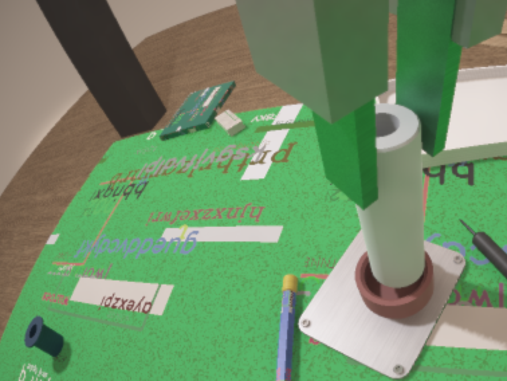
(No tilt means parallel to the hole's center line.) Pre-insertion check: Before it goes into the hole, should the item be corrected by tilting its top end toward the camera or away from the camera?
Its top end should be tilted 3° away from the camera.

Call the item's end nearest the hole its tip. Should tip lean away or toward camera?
toward

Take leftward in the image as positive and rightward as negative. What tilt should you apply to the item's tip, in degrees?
-2°

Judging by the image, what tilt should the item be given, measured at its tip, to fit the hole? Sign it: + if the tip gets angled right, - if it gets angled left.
2°

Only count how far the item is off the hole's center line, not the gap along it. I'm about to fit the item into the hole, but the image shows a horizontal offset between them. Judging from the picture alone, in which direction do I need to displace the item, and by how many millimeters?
Left, 3.0 mm.

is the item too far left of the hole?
no

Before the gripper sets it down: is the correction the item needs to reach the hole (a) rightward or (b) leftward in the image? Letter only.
b

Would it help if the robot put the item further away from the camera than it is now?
No

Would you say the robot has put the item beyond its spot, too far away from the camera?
Yes

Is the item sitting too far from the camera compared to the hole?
Yes
